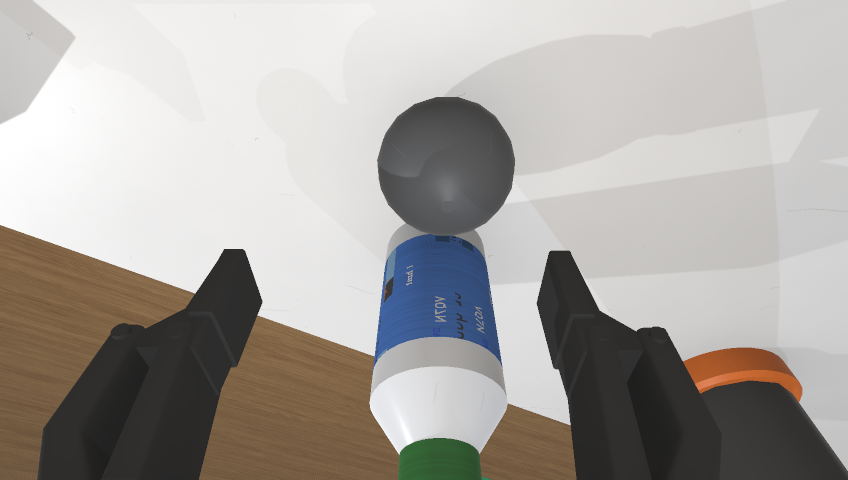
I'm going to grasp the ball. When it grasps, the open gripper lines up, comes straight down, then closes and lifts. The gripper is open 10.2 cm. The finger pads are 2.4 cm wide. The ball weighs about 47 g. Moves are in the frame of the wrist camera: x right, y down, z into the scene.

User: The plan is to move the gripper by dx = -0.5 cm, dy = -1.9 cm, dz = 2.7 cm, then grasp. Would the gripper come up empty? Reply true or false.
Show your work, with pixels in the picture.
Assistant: Open fingertips: (267, 224) and (512, 225)
Their height above the table: 3.3 cm
Way in: clear.
The fingers overlap it by 1.7 cm from their tips.
They meet a corner or a slope.
That's too steep for friction to hold.
Answer: true
